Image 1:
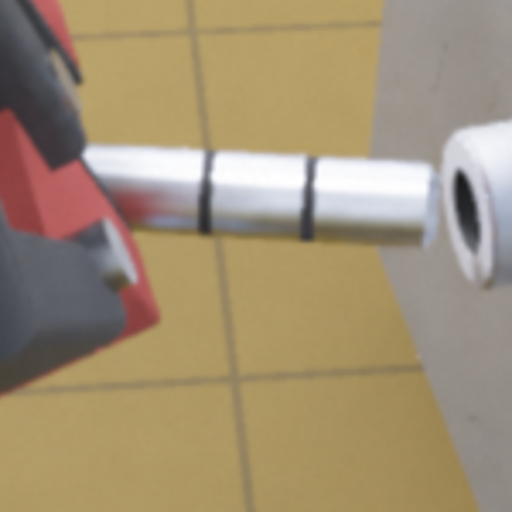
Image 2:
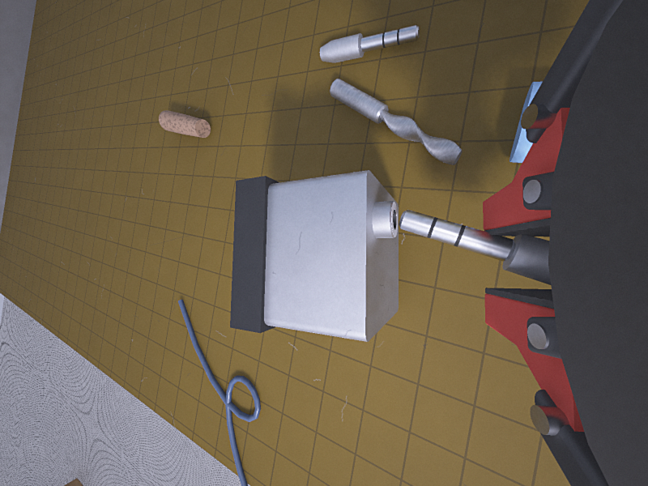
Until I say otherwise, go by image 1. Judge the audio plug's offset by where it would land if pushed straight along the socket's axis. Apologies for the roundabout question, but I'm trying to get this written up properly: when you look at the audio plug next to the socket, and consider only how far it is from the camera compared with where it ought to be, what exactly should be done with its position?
Move it farther from the camera

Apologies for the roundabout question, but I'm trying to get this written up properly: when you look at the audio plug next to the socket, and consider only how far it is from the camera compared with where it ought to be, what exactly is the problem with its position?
It's too close to the camera

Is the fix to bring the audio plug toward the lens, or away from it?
Away from the lens, 0.9 mm.

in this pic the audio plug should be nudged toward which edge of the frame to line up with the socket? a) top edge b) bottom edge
b

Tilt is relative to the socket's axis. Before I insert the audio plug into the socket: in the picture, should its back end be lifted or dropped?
Dropped

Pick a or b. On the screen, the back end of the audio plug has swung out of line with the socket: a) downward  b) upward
b

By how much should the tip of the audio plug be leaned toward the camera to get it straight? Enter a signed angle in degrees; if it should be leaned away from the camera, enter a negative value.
-15°
